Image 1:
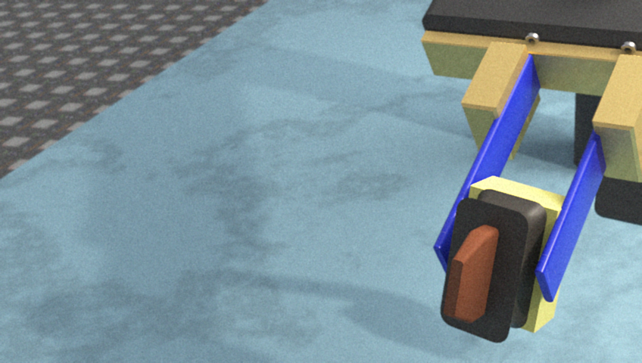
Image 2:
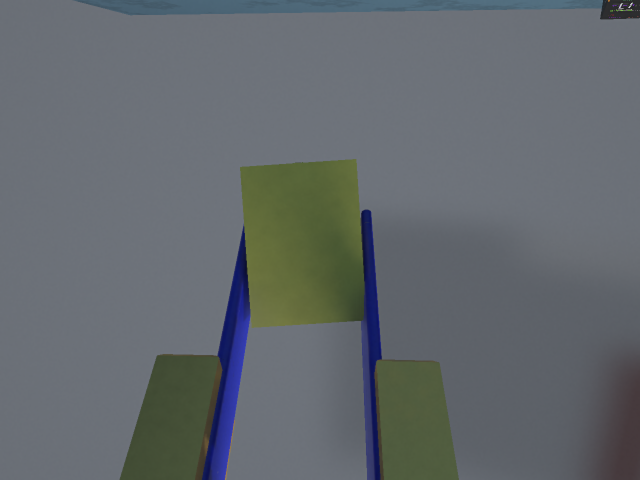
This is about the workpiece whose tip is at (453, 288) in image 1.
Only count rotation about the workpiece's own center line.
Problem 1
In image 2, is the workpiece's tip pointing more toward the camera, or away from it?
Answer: away
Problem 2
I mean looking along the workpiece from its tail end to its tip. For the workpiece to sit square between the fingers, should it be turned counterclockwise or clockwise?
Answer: clockwise
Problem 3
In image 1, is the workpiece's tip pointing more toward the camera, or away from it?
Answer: toward
